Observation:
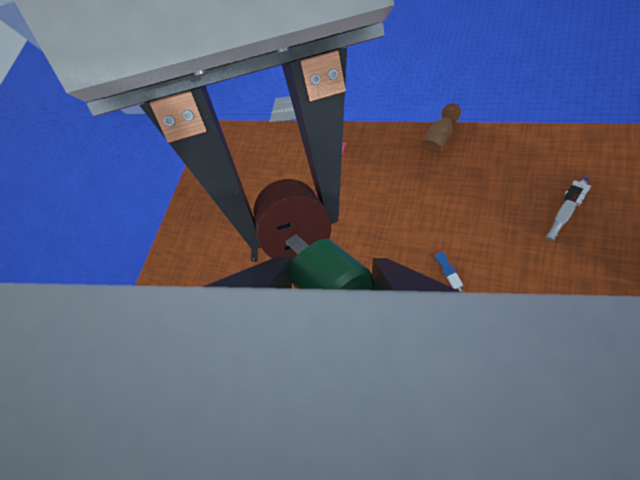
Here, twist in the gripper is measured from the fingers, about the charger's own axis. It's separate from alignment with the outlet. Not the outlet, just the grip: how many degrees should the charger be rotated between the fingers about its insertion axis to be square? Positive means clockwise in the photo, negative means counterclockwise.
18.2°
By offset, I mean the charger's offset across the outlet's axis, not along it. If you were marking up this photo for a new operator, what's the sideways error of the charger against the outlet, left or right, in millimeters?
Right, 1.9 mm
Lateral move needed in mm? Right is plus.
-1.9 mm
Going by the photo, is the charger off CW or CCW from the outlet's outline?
It's off 7.1° CCW.
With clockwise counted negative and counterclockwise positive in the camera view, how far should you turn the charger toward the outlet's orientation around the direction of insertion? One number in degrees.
-7.1°
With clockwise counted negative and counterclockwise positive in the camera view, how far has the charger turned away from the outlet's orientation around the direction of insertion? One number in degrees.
+7.1°
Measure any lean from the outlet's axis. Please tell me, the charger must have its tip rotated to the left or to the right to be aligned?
To the right.
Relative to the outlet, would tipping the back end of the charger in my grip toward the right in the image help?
No
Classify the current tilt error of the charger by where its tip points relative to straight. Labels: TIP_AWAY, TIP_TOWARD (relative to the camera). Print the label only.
TIP_TOWARD
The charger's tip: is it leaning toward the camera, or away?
toward
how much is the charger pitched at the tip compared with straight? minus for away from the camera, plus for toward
+7.7°
